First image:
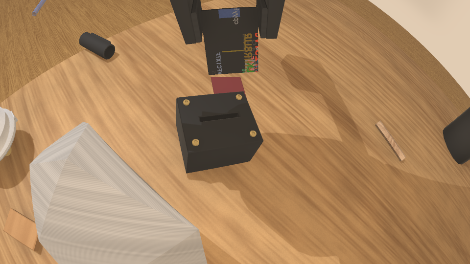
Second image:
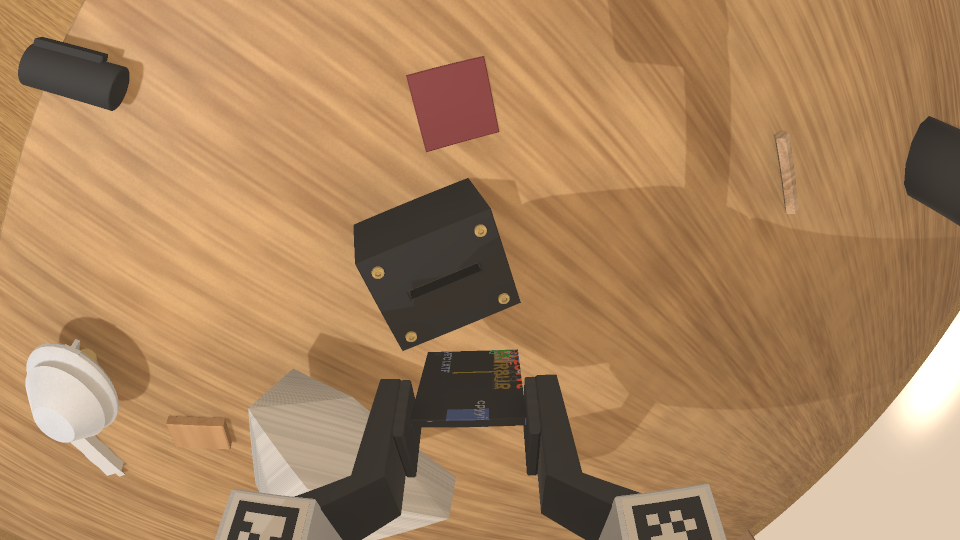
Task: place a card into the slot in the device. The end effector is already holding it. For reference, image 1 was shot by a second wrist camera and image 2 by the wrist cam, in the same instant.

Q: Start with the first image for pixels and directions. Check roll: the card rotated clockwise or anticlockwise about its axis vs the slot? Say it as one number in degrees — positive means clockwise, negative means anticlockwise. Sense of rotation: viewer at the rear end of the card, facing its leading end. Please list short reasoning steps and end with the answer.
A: Across its leading end, its midline runs from [208, 74] to [257, 71]
Matched to the slot, that would run from [209, 77] to [256, 68]
So it's rolled about 16° clockwise
Answer: +16
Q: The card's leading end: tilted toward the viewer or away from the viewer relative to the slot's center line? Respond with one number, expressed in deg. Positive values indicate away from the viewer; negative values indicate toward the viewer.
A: -11
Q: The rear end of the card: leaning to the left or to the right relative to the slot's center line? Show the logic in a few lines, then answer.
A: Leading end at [233, 72]
30 mm back along its center line: [229, 12]
If it were straight, that would be at [249, 20]
The difference has a component of 22.3 px to the left
At about 2.43 px/mm, that's 22.3 / 2.43 = 9.2 mm
Its rear end leans asin(9.2 / 30) = 18° that way, so its leading end points to the right
Answer: Left
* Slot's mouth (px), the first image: [220, 116]
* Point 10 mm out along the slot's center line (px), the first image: [223, 106]
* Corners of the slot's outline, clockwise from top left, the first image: [199, 116], [238, 112], [239, 116], [200, 121]
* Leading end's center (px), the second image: [472, 354]
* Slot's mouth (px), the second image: [445, 282]
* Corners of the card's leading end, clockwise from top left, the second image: [427, 351], [517, 348], [517, 355], [428, 358]
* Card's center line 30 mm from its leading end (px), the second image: [468, 418]
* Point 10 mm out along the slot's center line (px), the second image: [451, 298]
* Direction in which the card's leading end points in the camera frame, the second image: [0.02, -0.29, 0.96]
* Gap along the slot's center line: 37.5 mm
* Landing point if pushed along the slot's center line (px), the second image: [445, 281]
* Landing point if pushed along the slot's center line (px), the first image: [220, 116]
